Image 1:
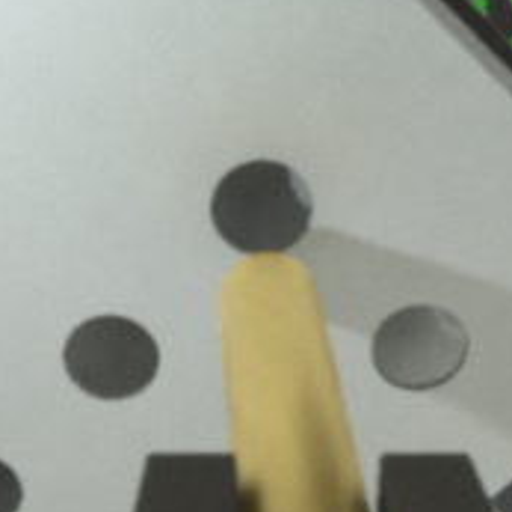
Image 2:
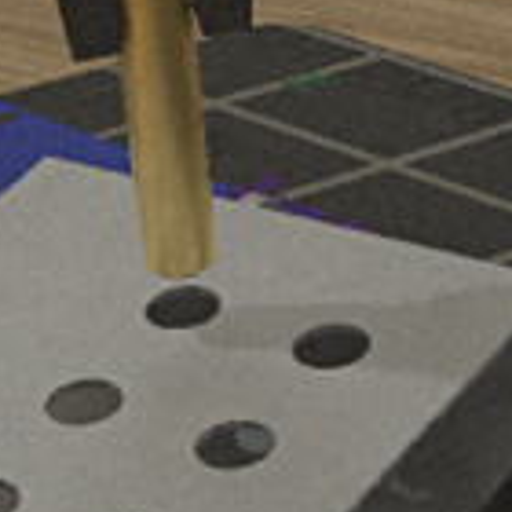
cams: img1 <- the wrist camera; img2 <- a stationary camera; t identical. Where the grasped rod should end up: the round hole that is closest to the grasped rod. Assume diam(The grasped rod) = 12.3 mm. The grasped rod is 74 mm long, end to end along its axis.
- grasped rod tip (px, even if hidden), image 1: (266, 294)
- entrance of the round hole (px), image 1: (261, 208)
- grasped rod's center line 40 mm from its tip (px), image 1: (296, 479)
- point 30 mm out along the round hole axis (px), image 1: (269, 314)
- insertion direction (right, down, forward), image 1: [0.00, -0.47, 0.88]
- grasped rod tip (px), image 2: (180, 263)
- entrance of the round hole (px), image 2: (182, 307)
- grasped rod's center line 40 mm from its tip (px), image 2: (157, 53)
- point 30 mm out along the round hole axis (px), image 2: (158, 156)
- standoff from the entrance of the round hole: 12 mm
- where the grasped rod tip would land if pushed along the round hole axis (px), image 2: (190, 326)
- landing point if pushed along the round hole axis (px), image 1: (263, 252)
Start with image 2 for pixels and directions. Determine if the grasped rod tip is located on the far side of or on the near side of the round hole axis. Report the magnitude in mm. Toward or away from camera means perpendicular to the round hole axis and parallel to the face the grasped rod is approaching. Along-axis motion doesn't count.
near side, 6 mm
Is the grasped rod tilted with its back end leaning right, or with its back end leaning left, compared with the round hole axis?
right
